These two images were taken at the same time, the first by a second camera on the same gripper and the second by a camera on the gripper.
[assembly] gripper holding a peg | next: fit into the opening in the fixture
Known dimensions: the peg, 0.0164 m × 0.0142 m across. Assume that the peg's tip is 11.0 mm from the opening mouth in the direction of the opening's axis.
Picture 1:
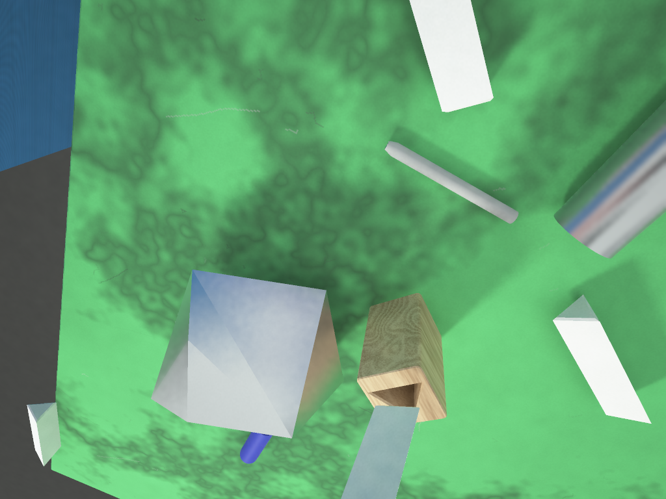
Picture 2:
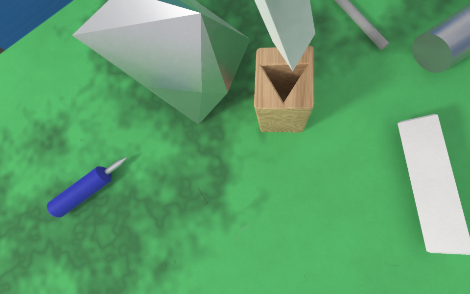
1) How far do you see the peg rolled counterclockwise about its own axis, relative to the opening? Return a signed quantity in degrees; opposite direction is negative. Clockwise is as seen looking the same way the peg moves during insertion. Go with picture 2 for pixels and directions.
0.0

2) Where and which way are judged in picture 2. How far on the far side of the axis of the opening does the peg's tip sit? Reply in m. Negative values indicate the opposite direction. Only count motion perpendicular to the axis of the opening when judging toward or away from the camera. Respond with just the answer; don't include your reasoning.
0.006

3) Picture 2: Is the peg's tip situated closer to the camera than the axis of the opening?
no

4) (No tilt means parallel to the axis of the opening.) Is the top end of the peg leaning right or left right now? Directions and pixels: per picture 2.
Left

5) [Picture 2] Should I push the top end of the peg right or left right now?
Right
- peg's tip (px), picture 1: [402, 413]
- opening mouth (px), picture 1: [401, 399]
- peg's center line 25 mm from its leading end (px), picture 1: [380, 490]
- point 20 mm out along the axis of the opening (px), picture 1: [399, 450]
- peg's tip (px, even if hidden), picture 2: [293, 49]
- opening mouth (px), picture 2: [284, 76]
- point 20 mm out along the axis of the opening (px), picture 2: [285, 50]
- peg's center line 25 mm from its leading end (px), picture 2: [278, 4]
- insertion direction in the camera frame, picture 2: [0.16, 0.18, 0.97]
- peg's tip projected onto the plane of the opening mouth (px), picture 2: [291, 64]
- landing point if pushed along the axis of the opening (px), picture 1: [404, 387]
